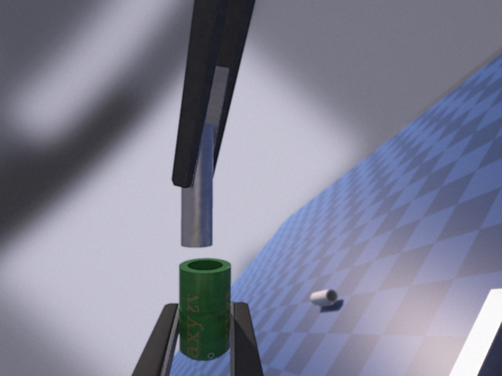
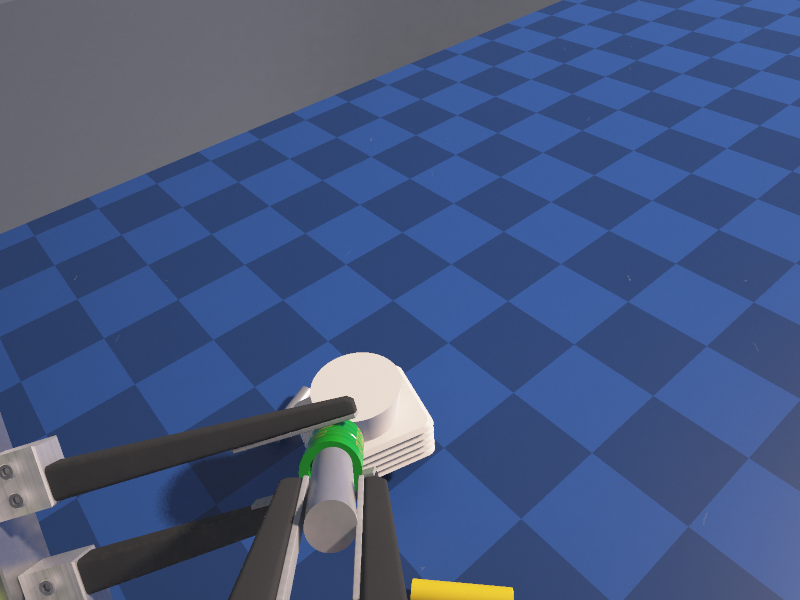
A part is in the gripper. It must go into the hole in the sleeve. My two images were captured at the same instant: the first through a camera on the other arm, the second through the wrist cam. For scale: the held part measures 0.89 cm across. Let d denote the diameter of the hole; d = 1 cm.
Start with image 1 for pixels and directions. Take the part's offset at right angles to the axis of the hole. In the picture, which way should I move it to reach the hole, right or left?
right
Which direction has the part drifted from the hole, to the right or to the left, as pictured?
It has drifted to the left.
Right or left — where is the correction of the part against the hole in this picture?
Right
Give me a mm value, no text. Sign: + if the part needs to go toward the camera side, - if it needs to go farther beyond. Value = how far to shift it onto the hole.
1.8
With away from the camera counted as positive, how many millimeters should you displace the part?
-1.8 mm
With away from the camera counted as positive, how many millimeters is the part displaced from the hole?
1.8 mm
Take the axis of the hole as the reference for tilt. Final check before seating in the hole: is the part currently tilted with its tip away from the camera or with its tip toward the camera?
It is tilted with its tip 4° toward the camera.
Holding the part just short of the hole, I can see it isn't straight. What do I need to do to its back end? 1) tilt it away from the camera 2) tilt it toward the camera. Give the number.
2
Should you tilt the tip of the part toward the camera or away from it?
away
